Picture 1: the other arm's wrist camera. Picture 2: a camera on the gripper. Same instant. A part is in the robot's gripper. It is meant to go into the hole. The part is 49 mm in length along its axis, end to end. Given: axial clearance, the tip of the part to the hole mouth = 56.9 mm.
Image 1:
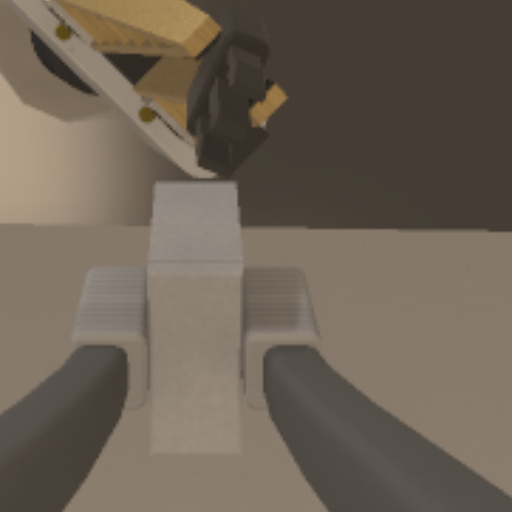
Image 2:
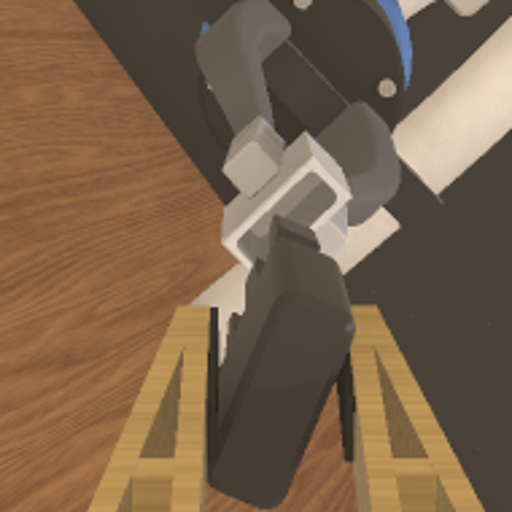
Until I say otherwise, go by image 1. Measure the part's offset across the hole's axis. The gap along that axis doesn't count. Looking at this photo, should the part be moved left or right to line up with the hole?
It should be moved left.

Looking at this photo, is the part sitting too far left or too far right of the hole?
It's sitting too far right.

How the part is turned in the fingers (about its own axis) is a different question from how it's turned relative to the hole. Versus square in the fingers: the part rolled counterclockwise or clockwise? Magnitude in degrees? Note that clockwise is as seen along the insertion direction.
23 deg clockwise

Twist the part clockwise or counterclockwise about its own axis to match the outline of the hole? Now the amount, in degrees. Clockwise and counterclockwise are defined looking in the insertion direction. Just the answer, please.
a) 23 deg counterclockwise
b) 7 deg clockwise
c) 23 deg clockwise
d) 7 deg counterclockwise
c

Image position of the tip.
(231, 130)

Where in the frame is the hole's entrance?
(195, 262)

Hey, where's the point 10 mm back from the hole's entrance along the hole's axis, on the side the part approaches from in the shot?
(195, 234)

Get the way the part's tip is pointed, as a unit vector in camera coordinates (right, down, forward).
[0.00, 0.35, -0.94]

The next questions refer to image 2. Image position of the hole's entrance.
(286, 220)

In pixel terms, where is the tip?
(271, 277)

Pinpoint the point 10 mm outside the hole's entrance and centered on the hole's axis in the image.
(288, 233)

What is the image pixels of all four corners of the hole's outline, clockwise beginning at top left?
(233, 243), (312, 168), (340, 197), (261, 273)

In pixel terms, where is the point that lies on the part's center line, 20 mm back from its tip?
(274, 319)

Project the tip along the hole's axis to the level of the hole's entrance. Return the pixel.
(265, 193)

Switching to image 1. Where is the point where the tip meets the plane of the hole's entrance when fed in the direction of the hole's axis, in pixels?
(242, 258)
